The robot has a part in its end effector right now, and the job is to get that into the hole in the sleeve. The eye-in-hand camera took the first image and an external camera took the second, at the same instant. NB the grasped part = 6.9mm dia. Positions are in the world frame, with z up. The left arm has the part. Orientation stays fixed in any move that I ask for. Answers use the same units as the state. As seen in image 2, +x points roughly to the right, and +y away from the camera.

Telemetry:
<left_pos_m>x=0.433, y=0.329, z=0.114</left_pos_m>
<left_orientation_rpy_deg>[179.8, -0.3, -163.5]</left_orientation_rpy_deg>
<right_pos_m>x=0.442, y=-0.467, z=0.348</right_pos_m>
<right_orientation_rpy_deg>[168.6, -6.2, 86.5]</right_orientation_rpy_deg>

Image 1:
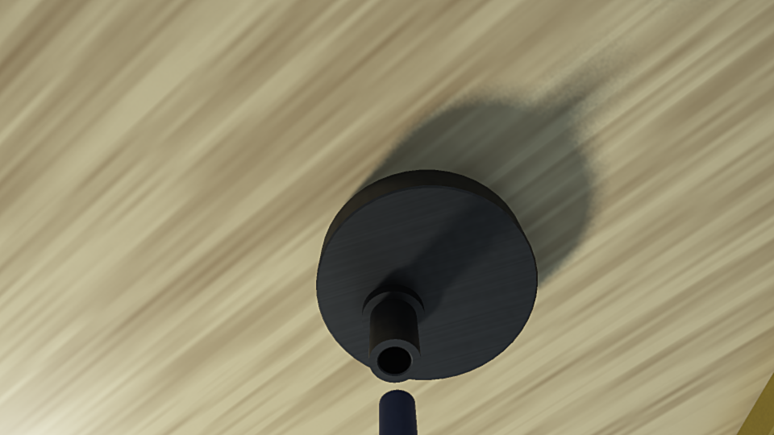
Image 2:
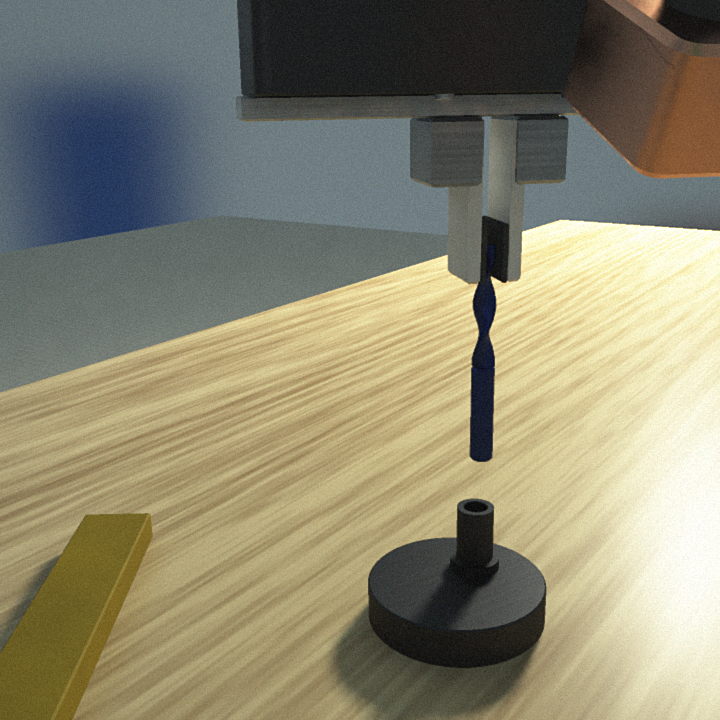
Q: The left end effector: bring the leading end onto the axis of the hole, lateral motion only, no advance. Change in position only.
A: x=-0.001, y=0.003, z=0.000
